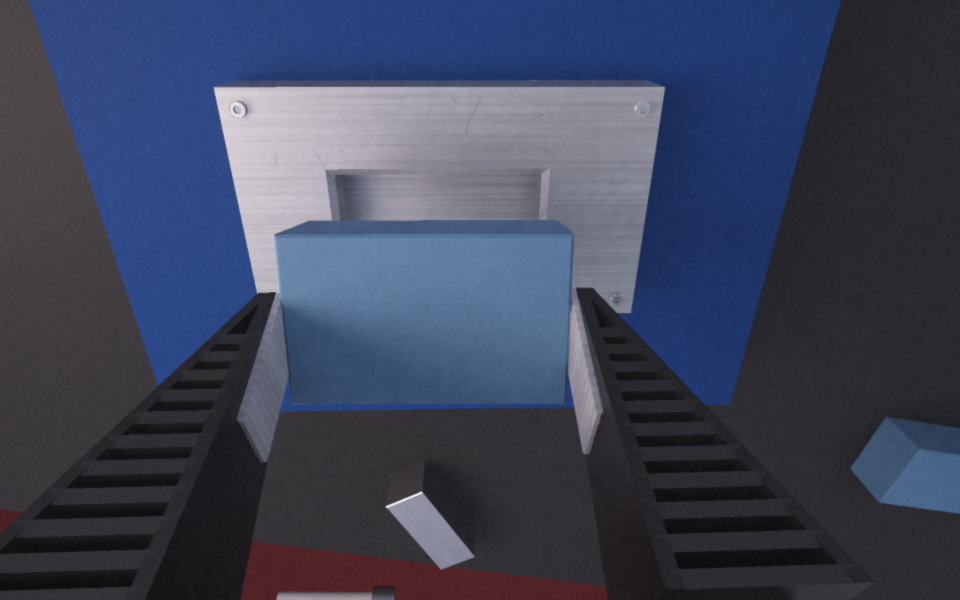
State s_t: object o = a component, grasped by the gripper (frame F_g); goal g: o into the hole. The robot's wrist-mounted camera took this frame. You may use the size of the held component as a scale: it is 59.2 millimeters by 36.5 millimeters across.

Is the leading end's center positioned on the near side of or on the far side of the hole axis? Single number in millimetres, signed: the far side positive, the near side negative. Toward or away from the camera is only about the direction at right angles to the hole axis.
1.3
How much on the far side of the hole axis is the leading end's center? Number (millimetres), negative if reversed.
1.3
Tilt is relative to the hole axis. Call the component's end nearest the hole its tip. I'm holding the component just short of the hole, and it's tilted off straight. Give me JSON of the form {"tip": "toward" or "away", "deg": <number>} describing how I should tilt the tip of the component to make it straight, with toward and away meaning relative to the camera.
{"tip": "toward", "deg": 12}
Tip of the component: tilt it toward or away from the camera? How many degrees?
Toward, 12°
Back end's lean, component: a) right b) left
b
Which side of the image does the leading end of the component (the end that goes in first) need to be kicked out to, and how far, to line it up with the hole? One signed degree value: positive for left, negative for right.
3°
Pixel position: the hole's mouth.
(440, 237)
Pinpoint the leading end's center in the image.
(435, 293)
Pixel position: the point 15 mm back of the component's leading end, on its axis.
(430, 310)
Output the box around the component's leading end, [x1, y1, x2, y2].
[313, 222, 554, 360]
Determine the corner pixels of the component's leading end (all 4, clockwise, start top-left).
(313, 222), (554, 222), (549, 360), (324, 360)
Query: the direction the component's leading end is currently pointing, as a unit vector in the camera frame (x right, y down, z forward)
[0.00, -0.28, 0.96]
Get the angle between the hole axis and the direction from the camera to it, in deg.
21
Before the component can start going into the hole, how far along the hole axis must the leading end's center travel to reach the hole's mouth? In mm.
35.7 mm
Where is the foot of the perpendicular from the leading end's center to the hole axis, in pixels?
(435, 289)
